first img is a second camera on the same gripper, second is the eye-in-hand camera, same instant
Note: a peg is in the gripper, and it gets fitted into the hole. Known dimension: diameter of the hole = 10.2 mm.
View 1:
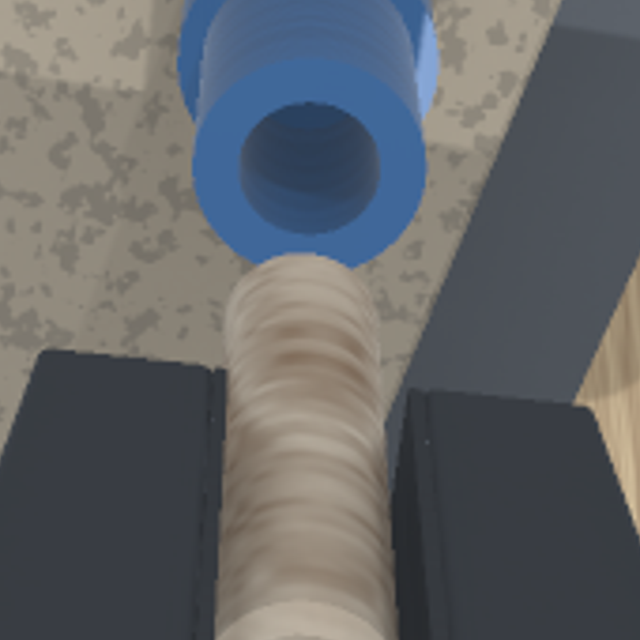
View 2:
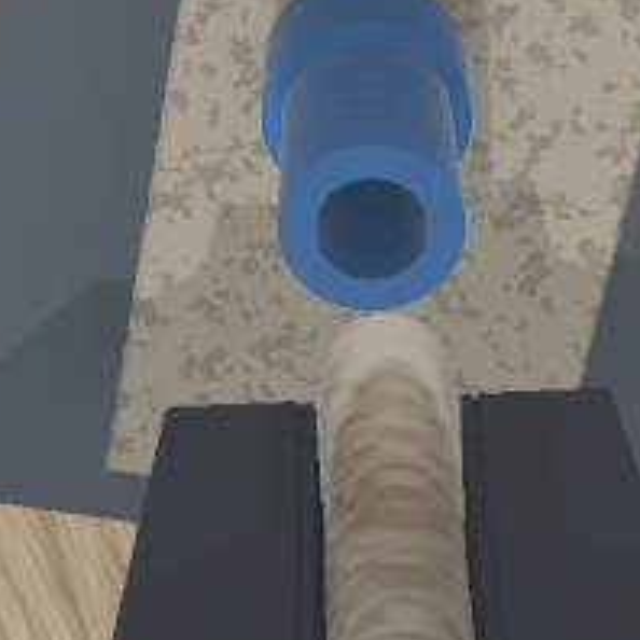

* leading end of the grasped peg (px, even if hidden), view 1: (301, 316)
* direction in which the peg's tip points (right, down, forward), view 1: [0.00, -0.40, 0.92]
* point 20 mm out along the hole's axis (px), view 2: (376, 348)
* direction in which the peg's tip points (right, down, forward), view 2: [0.02, -0.40, 0.92]
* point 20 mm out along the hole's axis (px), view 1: (311, 283)
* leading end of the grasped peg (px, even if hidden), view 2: (384, 358)

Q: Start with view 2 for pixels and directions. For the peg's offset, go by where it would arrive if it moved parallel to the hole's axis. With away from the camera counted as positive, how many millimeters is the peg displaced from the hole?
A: -0.9 mm

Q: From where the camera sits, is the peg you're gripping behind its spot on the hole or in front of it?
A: In front
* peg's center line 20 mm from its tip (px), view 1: (300, 465)
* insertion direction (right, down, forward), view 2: [0.02, -0.40, 0.92]
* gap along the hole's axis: 23.1 mm
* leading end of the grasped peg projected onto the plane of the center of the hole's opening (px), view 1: (300, 180)
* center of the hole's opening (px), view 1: (309, 169)
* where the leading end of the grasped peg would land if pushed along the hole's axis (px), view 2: (377, 219)
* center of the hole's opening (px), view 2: (371, 229)
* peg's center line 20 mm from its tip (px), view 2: (392, 509)

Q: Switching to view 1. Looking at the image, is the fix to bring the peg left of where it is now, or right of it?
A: The fix is to bring it right.

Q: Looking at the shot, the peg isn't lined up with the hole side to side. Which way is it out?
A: Left
